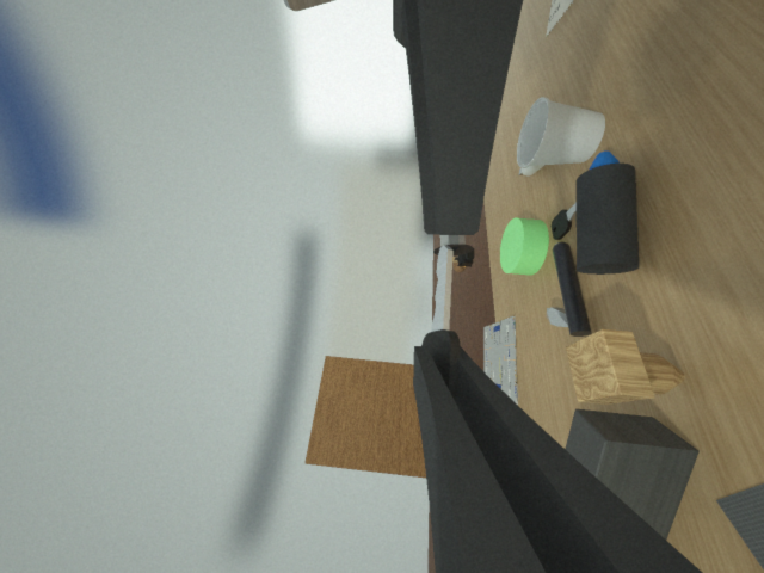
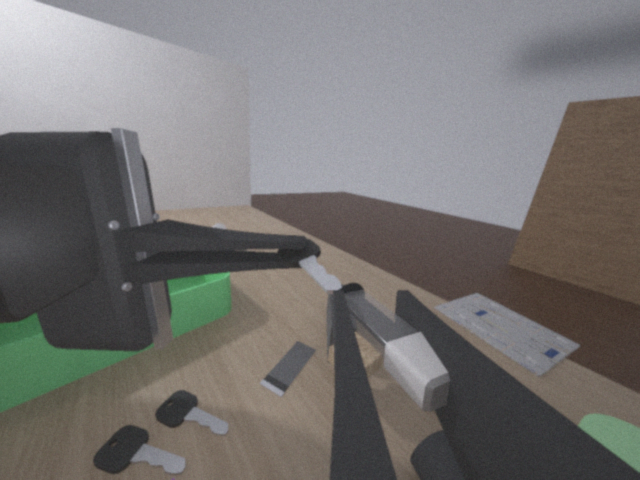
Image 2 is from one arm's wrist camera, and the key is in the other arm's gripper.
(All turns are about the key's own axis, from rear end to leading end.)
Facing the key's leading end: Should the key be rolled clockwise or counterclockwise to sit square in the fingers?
clockwise

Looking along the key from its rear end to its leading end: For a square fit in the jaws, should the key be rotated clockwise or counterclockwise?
counterclockwise

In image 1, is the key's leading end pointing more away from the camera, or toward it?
away
